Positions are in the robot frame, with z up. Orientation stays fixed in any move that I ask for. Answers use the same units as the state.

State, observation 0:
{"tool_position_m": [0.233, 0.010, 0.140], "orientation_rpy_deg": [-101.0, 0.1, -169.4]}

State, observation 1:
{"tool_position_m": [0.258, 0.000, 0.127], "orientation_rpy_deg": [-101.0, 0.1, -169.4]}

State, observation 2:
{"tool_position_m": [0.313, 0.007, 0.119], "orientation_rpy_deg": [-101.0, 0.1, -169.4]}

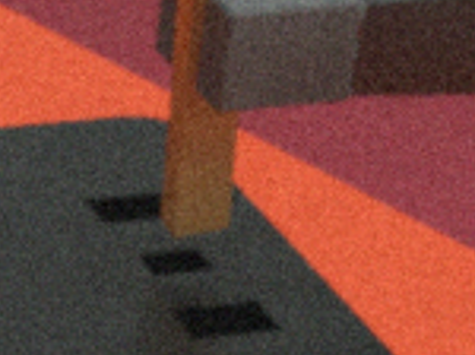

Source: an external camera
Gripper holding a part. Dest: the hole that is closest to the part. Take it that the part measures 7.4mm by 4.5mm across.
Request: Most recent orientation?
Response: [-101.0, 0.1, -169.4]
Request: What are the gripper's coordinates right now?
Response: [0.313, 0.007, 0.119]
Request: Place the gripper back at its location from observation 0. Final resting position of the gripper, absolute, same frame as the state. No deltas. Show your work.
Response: Now at [0.313, 0.007, 0.119]
Move by [-0.080, 0.003, 0.021]
x: 0.313 - 0.080 = 0.233
y: 0.007 + 0.003 = 0.010
z: 0.119 + 0.021 = 0.140
Answer: [0.233, 0.010, 0.140]
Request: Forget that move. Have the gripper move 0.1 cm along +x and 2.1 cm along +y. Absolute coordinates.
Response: [0.314, 0.028, 0.119]
